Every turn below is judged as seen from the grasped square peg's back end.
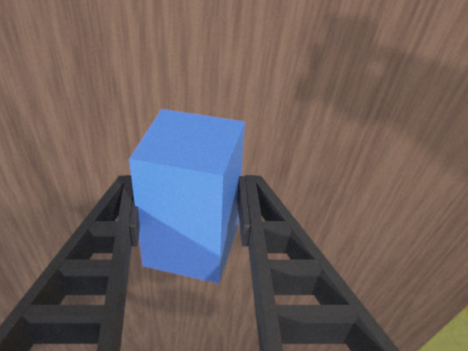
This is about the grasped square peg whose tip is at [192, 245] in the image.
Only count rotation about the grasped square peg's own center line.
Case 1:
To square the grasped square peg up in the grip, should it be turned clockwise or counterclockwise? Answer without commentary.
counterclockwise
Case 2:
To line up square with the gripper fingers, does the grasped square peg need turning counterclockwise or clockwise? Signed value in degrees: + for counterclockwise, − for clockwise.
17
